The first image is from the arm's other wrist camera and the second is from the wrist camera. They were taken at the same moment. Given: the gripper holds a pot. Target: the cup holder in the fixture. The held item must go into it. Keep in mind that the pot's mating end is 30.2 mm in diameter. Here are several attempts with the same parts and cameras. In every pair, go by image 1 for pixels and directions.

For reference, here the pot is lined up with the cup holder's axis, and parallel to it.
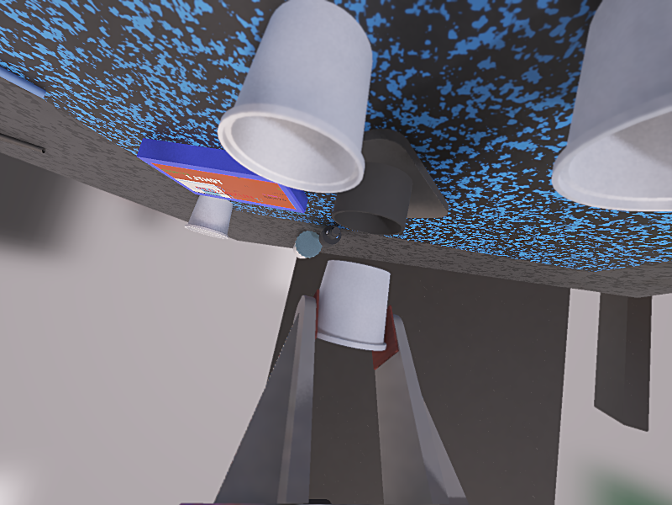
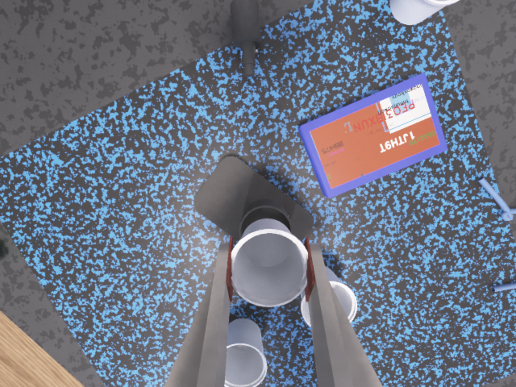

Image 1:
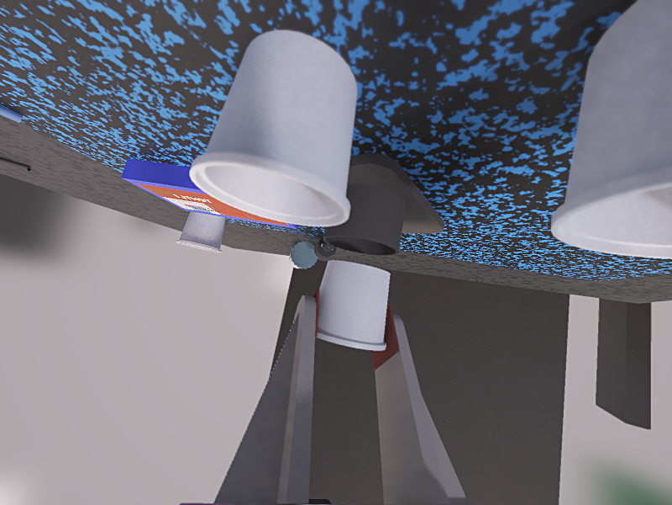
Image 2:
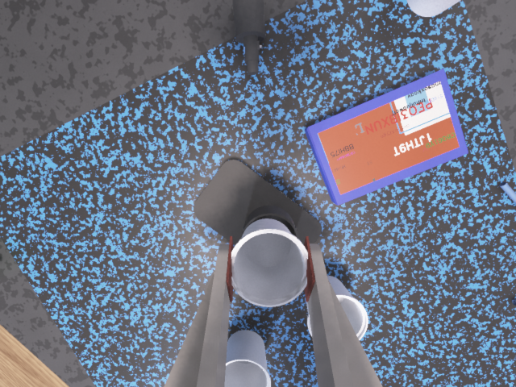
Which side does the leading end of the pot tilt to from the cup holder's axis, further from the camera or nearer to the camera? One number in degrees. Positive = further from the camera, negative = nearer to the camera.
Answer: 0
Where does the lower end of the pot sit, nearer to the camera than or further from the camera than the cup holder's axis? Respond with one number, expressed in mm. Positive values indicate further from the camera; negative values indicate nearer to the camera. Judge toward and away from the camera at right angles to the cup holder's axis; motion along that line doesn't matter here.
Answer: 2.9
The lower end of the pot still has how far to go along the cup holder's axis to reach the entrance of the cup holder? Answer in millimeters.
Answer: 9.9 mm

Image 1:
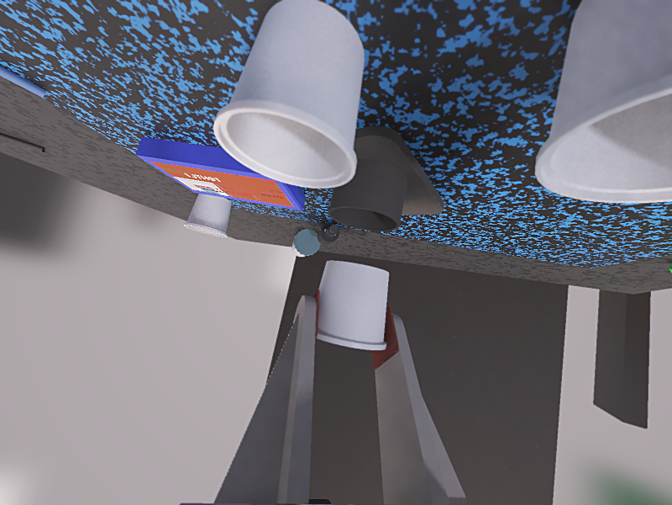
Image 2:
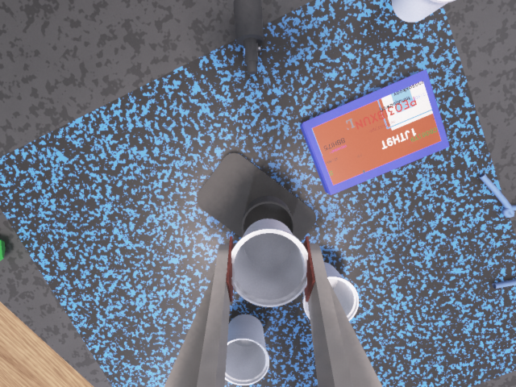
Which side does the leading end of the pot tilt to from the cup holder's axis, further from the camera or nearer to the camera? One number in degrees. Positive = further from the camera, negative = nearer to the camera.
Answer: 0
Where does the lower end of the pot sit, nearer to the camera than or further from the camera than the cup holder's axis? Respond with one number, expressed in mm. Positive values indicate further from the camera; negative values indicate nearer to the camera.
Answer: -1.9
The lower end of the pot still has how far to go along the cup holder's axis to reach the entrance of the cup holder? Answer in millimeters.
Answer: 24.1 mm

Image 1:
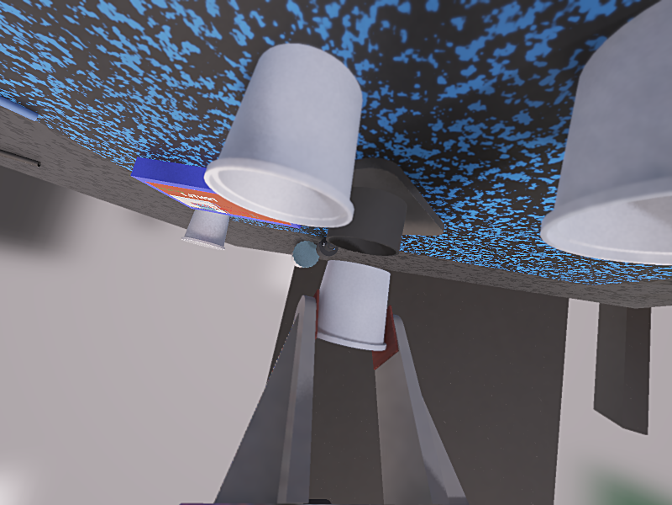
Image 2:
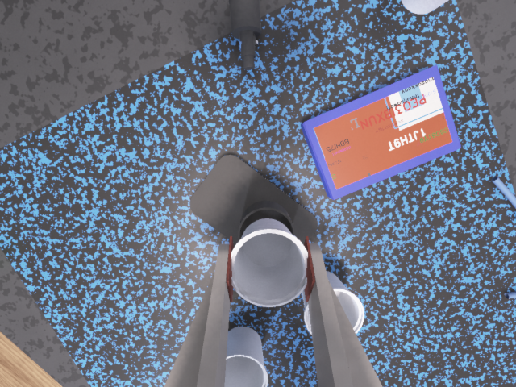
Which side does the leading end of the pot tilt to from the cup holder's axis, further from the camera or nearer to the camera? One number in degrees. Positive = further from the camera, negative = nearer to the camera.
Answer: 0
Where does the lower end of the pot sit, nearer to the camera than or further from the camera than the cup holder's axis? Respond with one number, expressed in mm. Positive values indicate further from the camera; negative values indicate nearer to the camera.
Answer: -1.0
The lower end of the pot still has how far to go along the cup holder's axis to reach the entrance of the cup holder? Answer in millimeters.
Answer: 10.6 mm

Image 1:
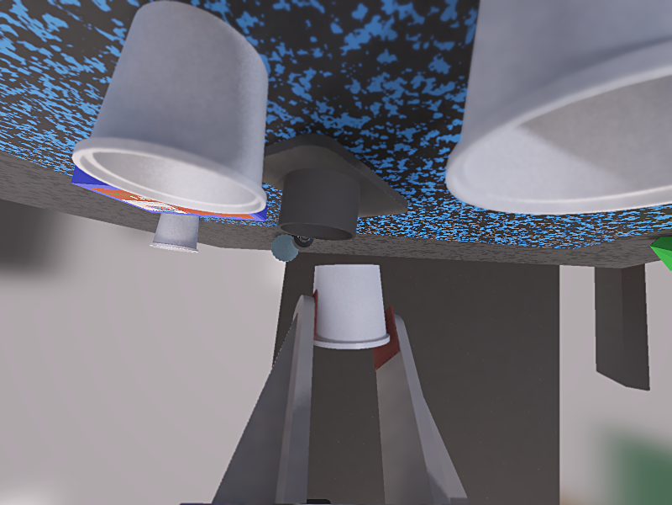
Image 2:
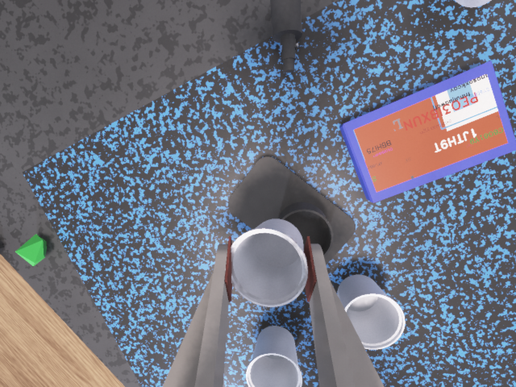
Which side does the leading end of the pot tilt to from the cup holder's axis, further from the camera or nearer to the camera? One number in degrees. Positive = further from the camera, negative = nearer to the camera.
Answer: -2
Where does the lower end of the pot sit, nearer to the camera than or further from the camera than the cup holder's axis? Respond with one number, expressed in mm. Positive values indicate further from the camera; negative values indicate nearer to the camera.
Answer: 4.2
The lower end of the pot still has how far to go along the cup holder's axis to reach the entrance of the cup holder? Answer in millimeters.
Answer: 13.6 mm

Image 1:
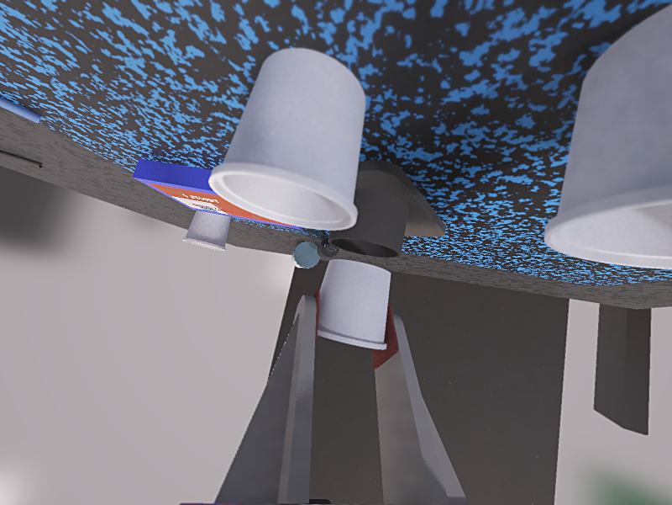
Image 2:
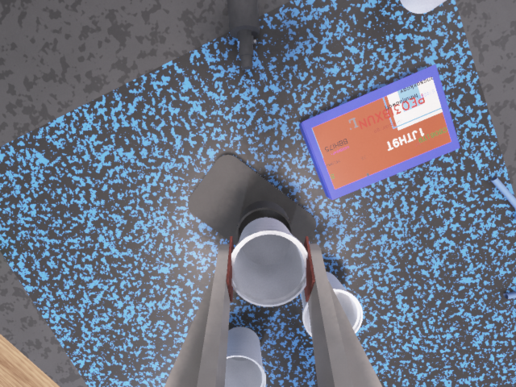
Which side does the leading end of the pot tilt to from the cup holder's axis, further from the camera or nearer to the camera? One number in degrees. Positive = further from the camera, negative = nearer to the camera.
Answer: 3
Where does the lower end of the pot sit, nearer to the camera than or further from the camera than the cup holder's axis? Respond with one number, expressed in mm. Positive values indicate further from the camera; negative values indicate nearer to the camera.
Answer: -0.5
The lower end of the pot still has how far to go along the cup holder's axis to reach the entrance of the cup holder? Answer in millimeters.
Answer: 9.8 mm
